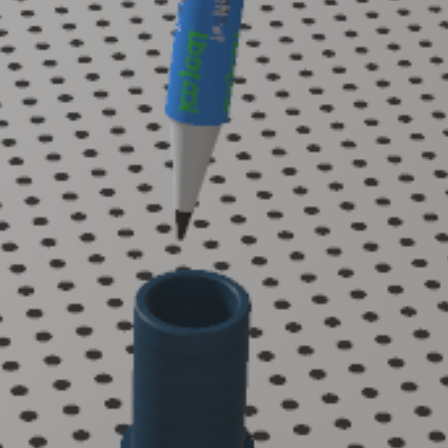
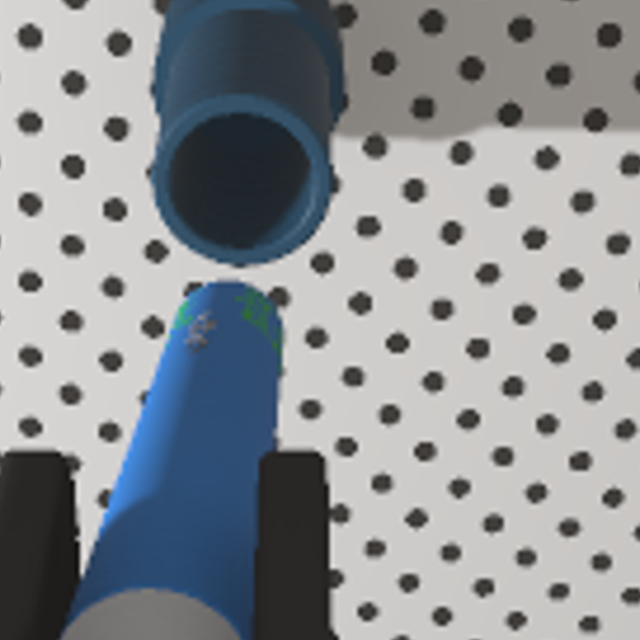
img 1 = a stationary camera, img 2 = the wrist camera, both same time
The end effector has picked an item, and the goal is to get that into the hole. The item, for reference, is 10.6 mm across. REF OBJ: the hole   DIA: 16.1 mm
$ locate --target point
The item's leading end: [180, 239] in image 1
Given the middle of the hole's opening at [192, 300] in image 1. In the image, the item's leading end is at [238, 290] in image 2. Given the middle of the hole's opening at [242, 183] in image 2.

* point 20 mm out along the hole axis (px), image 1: [196, 204]
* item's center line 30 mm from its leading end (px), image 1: [202, 72]
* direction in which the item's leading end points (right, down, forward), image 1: [-0.16, 0.93, 0.33]
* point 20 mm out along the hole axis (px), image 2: [237, 256]
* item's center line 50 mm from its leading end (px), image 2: [212, 408]
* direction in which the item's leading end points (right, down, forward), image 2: [0.00, -0.30, 0.95]
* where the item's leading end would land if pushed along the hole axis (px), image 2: [241, 230]
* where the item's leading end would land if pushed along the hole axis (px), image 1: [177, 316]
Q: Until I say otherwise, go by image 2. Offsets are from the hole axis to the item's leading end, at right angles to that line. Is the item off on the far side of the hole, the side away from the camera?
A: Yes
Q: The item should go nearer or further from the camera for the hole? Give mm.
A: Nearer, 5.6 mm.
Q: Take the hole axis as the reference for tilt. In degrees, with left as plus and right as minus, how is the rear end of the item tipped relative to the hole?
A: +2°
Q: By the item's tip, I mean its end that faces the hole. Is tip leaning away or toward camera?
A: away
